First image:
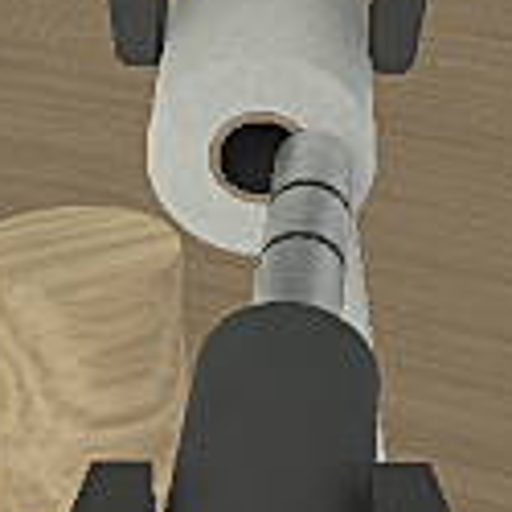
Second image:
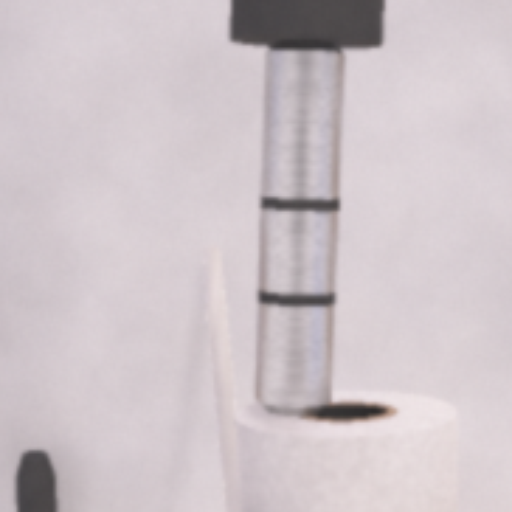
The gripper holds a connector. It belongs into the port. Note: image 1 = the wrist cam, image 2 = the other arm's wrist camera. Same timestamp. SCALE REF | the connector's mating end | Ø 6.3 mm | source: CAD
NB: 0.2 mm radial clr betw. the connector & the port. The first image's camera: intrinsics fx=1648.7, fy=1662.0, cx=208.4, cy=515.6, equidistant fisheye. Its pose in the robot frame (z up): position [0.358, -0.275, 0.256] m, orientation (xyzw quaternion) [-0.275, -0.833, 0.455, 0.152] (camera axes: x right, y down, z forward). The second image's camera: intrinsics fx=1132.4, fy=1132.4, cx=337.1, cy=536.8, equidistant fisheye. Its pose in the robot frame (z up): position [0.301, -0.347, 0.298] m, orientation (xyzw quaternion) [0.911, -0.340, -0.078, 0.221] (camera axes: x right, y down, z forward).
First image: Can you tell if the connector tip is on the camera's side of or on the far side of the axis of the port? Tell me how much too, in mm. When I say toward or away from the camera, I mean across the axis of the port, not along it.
0.2 mm to the camera's side
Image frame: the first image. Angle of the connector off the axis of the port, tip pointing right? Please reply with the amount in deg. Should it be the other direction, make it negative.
4
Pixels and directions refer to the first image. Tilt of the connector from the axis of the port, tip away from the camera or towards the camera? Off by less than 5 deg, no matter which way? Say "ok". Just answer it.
ok
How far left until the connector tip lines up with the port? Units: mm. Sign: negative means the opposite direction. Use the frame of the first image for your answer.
4.4
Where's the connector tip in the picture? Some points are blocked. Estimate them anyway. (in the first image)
[316, 160]
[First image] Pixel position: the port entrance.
[261, 158]
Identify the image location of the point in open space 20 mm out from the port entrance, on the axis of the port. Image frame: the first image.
[253, 298]
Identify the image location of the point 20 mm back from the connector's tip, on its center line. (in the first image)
[298, 295]
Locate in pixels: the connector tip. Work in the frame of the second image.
[292, 410]
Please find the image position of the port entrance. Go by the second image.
[346, 411]
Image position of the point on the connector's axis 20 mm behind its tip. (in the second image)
[301, 165]
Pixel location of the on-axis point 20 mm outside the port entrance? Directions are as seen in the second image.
[341, 168]
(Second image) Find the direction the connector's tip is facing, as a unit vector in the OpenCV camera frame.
[-0.04, 0.94, 0.33]
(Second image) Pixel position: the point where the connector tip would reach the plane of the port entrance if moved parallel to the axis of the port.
[293, 413]
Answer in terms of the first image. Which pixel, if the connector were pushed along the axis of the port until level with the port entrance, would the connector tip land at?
[316, 158]
